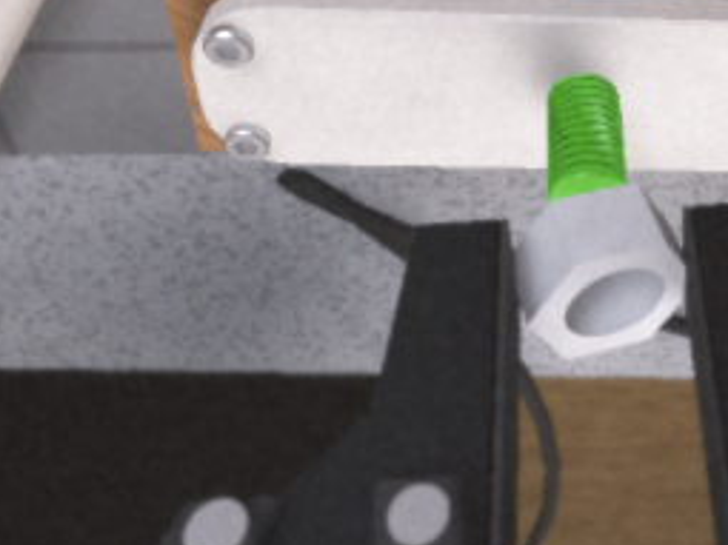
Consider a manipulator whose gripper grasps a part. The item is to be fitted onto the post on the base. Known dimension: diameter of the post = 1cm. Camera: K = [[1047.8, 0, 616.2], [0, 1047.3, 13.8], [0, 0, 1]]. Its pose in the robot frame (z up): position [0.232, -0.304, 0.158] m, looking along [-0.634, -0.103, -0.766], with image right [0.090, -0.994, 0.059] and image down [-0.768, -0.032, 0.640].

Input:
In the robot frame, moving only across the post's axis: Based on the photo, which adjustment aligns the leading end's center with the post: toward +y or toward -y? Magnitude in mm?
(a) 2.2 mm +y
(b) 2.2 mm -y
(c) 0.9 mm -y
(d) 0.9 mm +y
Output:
c

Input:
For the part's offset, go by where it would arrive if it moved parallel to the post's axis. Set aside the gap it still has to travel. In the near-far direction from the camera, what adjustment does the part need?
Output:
Move it farther from the camera.

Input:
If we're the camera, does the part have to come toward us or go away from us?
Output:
away from us

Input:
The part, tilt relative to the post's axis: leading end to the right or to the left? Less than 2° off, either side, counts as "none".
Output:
Left

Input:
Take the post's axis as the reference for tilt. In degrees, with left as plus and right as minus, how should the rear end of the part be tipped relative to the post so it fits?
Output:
+16°

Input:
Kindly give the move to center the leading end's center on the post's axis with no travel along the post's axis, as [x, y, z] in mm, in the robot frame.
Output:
[-6.8, -0.9, 0.0]

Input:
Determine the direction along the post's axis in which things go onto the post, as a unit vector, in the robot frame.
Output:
[0.00, 0.00, -1.00]

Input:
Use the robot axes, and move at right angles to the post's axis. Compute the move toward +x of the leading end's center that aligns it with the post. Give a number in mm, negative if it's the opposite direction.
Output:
-6.8

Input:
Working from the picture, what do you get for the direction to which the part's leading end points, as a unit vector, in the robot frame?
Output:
[-0.01, 0.28, -0.96]
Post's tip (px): [588, 201]
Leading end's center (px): [588, 239]
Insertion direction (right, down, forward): [-0.06, -0.64, 0.77]
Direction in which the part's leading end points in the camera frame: [-0.33, -0.61, 0.71]

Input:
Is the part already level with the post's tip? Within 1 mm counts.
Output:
No
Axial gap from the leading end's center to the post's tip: 11.1 mm
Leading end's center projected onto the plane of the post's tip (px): [585, 162]
